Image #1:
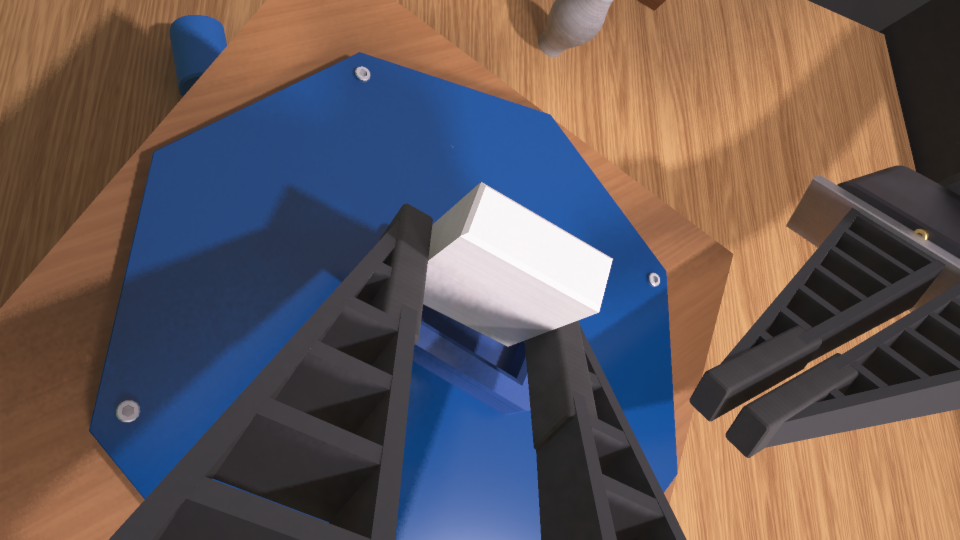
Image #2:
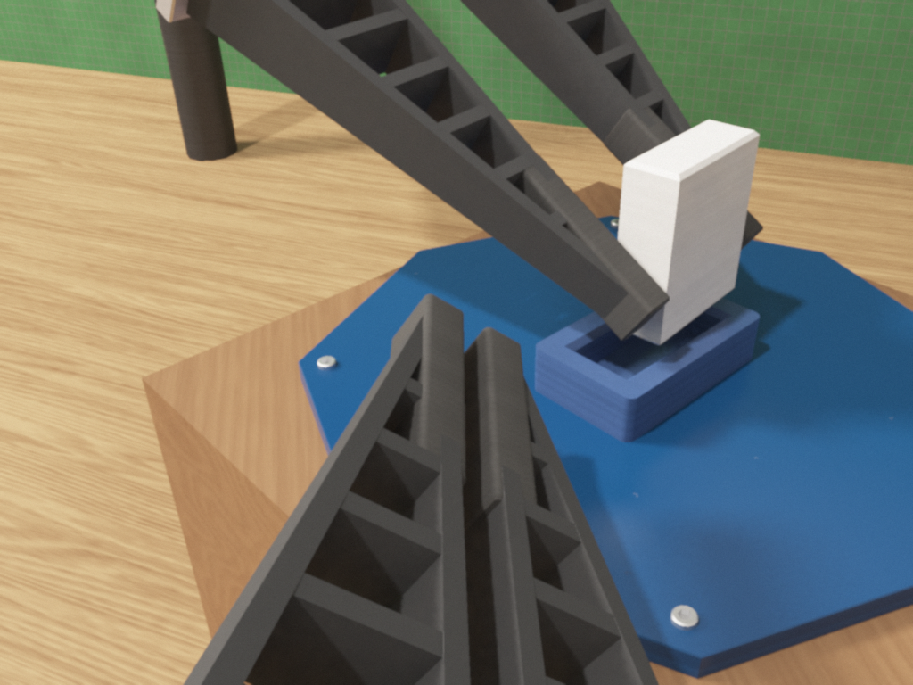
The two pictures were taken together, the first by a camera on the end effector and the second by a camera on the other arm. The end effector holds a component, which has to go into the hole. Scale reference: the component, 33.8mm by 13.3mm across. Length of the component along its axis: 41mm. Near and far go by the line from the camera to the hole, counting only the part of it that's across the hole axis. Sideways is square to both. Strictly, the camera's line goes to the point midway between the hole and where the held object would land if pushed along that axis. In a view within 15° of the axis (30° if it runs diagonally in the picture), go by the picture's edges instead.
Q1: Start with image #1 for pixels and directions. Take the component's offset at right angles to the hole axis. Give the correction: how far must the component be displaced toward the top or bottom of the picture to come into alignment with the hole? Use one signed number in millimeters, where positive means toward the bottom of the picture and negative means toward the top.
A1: +6.8 mm
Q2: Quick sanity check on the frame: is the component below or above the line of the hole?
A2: Above
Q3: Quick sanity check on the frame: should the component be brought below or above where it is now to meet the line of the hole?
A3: Below
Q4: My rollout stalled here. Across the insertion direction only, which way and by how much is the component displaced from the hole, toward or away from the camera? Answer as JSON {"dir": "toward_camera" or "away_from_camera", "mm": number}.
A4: {"dir": "toward_camera", "mm": 3.2}
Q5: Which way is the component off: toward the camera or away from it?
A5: Toward the camera, 3.2 mm.
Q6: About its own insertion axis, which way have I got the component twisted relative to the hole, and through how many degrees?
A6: Counterclockwise, through 5 degrees.
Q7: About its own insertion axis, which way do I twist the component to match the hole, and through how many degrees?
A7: Clockwise, through 5 degrees.
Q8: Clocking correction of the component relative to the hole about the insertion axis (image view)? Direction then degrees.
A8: CW 5 deg
